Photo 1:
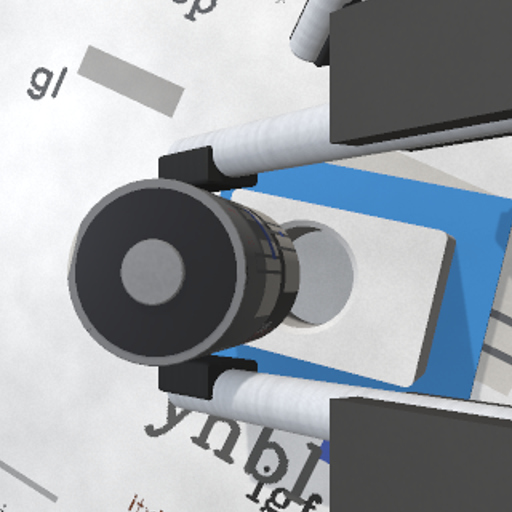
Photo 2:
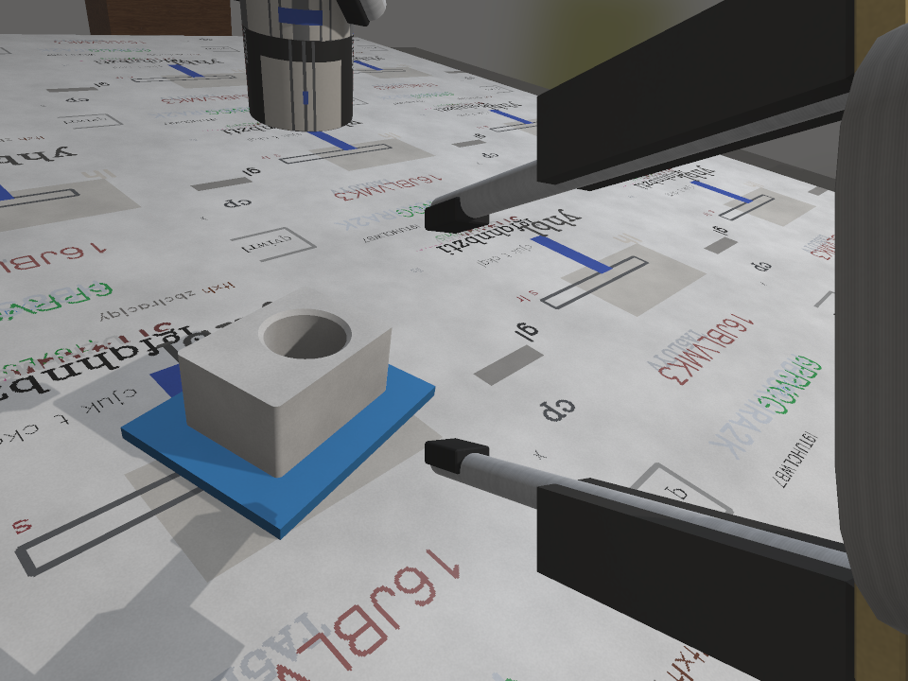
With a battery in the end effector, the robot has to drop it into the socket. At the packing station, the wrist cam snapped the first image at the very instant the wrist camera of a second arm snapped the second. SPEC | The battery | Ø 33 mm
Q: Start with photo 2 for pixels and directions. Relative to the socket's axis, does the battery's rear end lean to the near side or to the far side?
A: Near side
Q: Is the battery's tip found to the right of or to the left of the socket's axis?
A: Left
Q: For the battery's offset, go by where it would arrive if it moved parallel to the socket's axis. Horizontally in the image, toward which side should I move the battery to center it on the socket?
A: The right.
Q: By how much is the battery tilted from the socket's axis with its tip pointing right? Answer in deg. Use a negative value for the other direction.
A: 2
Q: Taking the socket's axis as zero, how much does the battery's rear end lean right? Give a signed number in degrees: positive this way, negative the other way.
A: -2
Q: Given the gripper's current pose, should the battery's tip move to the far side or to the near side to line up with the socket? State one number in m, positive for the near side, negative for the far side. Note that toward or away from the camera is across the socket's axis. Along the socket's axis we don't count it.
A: -0.0041
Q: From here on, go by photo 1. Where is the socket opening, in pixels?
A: (301, 277)
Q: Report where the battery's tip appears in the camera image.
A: (231, 275)
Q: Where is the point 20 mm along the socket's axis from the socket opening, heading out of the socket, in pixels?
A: (286, 276)
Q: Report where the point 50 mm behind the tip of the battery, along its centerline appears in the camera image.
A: (171, 272)
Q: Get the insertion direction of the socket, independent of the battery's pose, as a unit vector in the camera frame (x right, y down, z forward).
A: [0.33, 0.00, 0.94]
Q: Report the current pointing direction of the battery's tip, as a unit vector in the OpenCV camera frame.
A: [0.25, 0.00, 0.97]
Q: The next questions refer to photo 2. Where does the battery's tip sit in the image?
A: (301, 114)
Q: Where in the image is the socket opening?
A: (305, 332)
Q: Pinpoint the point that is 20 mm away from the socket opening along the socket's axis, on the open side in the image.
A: (306, 290)
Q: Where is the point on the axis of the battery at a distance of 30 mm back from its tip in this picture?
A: (298, 13)
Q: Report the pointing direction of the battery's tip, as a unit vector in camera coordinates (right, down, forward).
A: [-0.12, 0.78, 0.61]
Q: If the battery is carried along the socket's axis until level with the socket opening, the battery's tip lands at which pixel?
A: (300, 337)
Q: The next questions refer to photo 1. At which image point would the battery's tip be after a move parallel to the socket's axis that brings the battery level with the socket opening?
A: (314, 276)
